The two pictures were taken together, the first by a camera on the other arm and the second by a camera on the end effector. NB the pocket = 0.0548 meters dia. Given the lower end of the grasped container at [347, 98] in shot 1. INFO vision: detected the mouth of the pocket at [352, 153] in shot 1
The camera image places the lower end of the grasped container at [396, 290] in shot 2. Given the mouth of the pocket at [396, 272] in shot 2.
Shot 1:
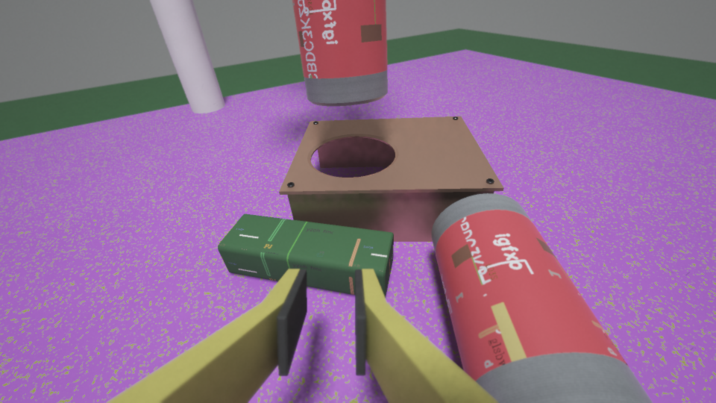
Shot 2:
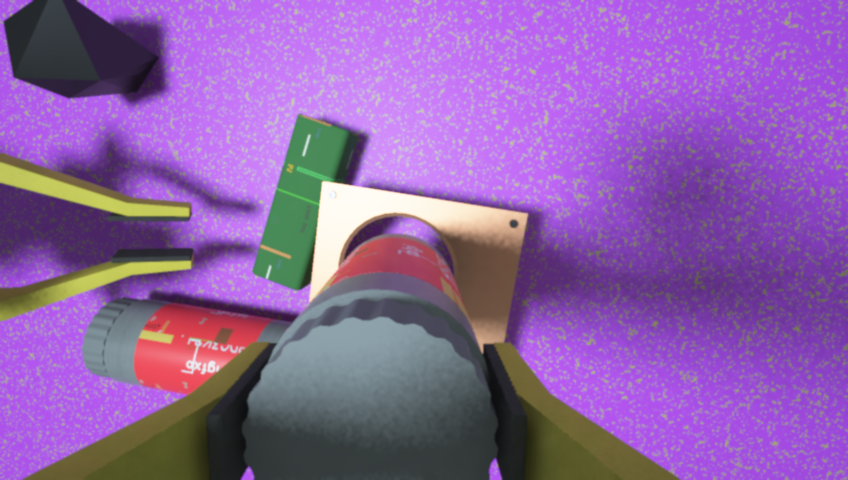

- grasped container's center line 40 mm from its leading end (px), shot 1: [340, 19]
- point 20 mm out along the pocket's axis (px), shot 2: [388, 282]
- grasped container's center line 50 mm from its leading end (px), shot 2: [389, 331]
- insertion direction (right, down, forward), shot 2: [0.12, -0.14, 0.98]
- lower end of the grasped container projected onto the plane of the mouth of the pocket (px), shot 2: [408, 272]
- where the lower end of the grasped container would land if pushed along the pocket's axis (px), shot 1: [351, 149]

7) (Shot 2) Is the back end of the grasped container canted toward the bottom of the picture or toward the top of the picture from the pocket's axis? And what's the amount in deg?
0°

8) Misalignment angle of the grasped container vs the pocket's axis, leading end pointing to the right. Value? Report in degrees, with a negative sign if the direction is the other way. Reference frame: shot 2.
-8

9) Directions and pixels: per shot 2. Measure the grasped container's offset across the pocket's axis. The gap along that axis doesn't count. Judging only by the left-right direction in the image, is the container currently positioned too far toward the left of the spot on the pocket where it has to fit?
No

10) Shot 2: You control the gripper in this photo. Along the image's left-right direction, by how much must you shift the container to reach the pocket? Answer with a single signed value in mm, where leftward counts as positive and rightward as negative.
+5.7 mm

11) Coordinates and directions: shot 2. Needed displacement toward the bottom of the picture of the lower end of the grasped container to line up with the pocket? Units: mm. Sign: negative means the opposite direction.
0.3

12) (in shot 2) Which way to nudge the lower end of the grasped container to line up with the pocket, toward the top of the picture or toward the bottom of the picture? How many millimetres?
down, 0.3 mm
